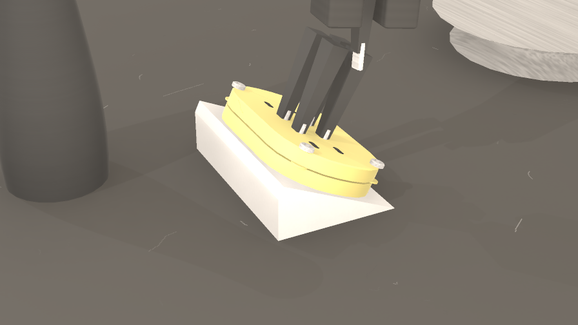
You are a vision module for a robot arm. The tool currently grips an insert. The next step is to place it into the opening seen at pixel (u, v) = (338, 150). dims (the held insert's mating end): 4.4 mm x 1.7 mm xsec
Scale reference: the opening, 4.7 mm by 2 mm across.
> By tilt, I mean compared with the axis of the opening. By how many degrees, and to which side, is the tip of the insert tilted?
18° to the right
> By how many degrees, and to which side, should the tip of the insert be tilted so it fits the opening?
18° to the left
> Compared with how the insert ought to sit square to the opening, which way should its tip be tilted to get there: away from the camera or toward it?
Toward it
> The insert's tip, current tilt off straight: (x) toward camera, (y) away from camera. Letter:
y
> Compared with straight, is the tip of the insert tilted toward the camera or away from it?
The tip is tilted 7° away from the camera.
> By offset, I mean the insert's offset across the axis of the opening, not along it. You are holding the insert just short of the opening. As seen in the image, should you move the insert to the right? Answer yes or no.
Yes
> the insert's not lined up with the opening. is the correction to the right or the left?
to the right
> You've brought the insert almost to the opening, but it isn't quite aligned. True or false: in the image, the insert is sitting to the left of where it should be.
True
